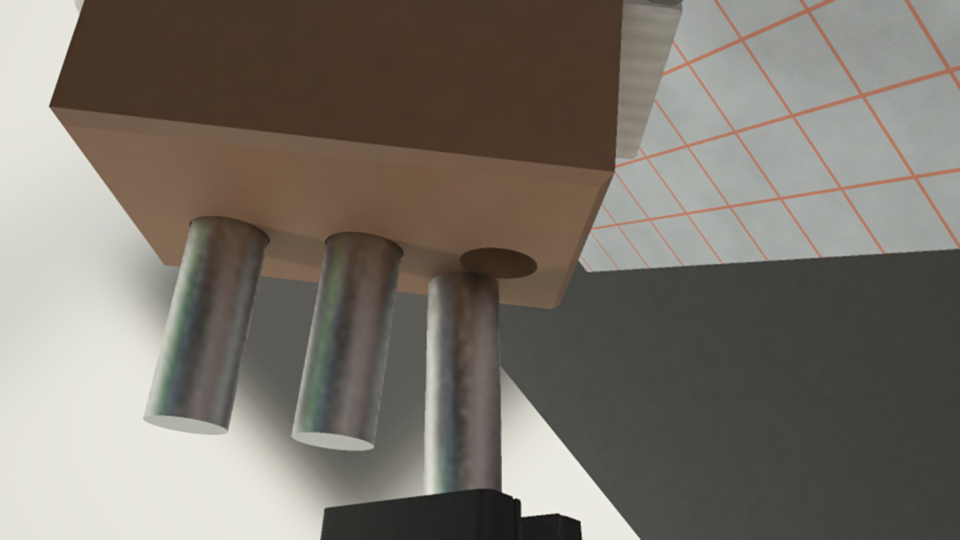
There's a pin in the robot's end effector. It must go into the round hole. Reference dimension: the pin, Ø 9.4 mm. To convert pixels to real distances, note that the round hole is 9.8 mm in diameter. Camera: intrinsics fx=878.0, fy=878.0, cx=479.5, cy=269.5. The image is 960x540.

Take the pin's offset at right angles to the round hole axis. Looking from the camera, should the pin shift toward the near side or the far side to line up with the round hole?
Near side
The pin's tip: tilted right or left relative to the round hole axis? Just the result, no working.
Left
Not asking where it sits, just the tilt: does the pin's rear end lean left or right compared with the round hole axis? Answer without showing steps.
Right
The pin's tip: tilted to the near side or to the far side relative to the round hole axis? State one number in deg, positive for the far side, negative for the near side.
3.7
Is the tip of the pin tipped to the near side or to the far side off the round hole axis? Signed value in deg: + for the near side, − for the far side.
-3.7
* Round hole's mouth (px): (498, 263)
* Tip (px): (463, 286)
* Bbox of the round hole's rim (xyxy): [459, 247, 537, 278]
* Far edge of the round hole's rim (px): (496, 278)
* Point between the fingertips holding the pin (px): (457, 515)
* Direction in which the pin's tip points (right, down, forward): [0.00, -0.90, 0.43]
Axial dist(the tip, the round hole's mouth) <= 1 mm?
Yes
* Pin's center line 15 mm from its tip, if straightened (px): (451, 396)
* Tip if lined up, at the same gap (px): (497, 269)
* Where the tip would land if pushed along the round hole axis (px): (464, 281)
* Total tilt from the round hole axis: 6.8 degrees
